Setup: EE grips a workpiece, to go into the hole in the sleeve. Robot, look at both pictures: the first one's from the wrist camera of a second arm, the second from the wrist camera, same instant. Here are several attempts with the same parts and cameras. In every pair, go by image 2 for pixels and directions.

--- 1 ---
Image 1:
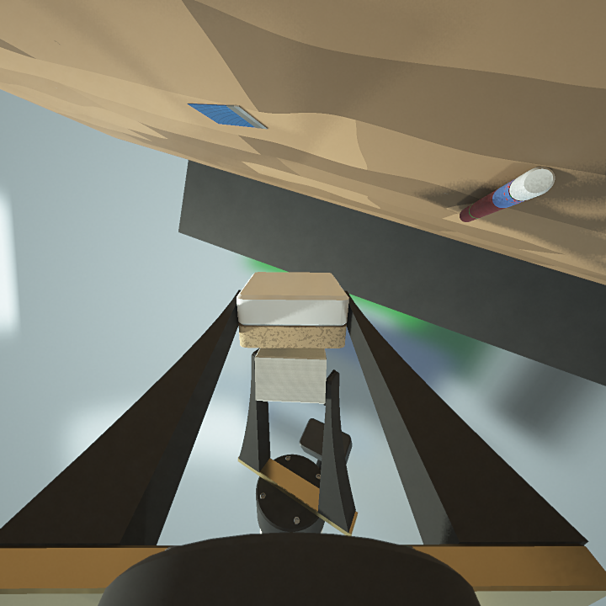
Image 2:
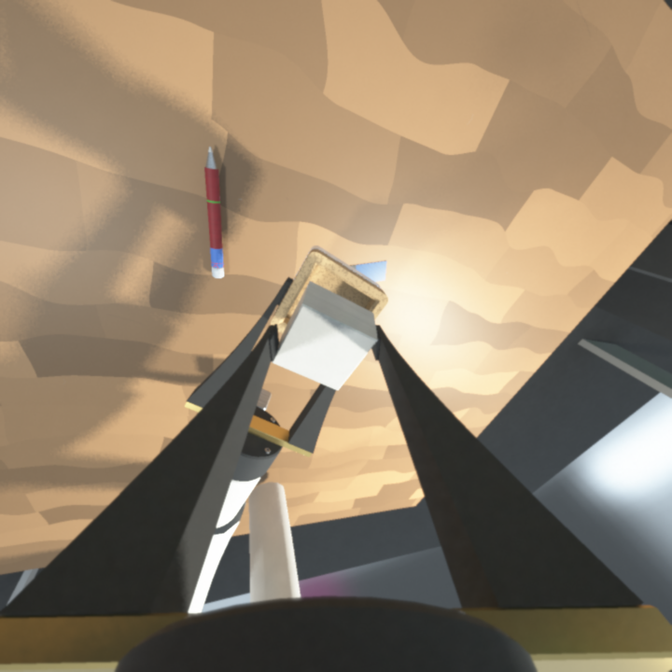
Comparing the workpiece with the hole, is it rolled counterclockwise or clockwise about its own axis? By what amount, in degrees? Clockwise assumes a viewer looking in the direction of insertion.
4.0° counterclockwise
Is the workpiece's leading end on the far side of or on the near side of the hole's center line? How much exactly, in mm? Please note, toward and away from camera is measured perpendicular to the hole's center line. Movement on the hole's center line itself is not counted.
2.2 mm to the far side
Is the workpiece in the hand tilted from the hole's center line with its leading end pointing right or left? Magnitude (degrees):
5.1° right
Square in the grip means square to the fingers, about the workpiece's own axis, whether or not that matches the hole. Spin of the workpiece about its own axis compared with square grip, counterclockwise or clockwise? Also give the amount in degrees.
27.2° clockwise

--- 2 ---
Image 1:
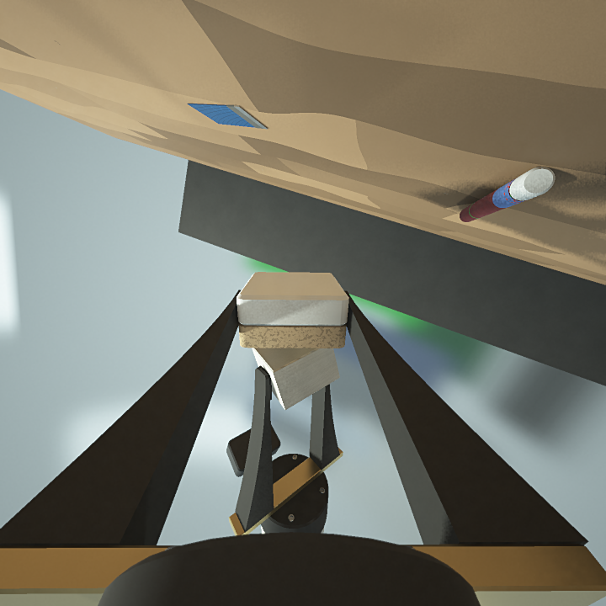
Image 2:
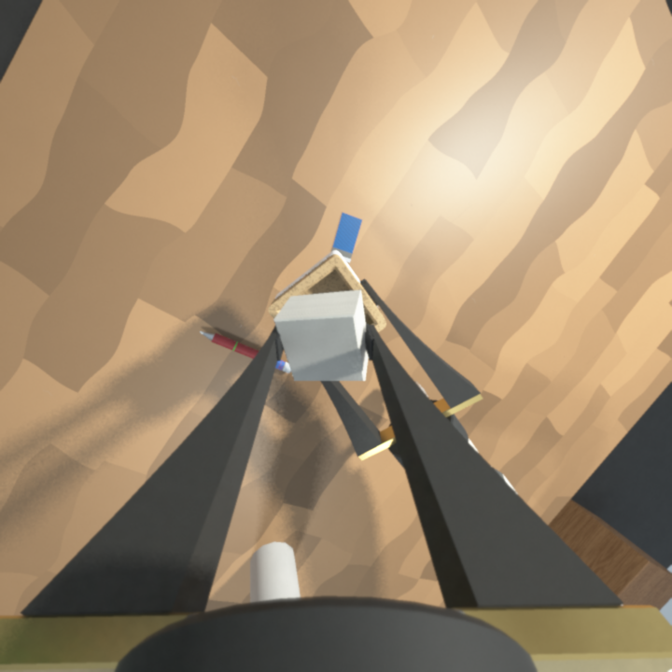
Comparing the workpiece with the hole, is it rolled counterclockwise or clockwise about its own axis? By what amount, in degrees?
27.2° clockwise
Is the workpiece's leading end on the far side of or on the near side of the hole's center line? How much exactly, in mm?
1.3 mm to the near side
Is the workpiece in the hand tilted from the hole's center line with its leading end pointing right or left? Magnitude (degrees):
11.6° right
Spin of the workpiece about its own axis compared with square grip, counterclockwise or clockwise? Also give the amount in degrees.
11.1° counterclockwise

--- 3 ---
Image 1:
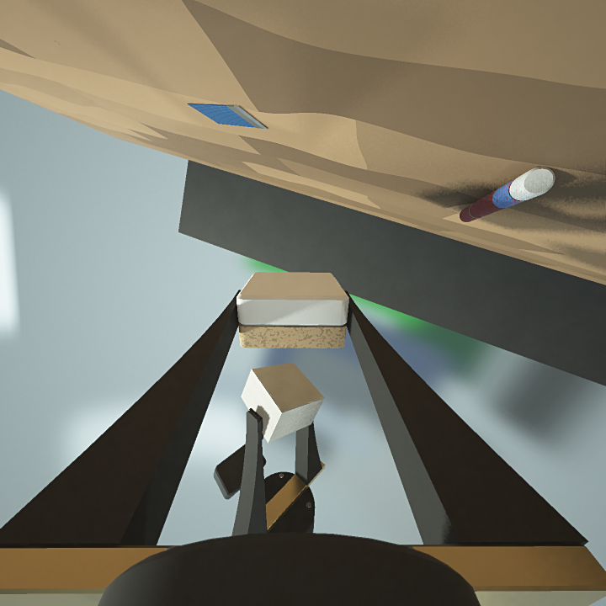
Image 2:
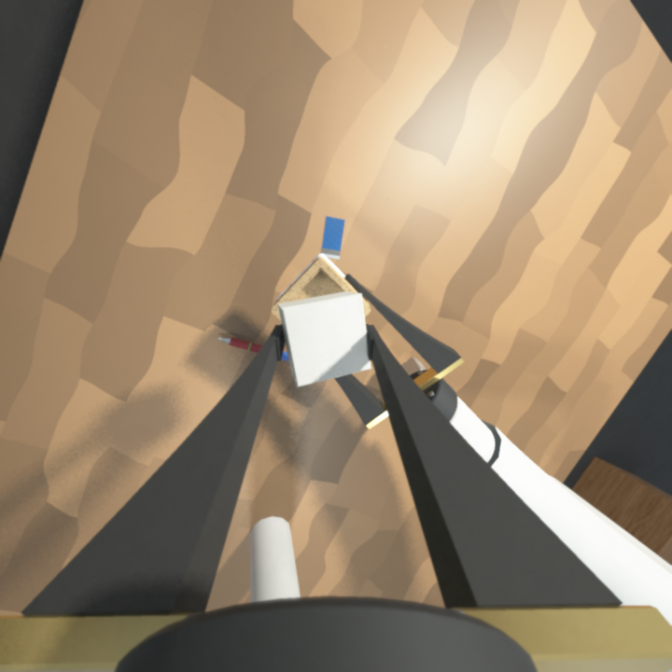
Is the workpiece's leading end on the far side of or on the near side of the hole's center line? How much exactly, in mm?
5.6 mm to the near side
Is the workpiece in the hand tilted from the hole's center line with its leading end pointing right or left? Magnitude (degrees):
12.9° left
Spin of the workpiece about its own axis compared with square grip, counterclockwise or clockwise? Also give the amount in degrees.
9.1° counterclockwise
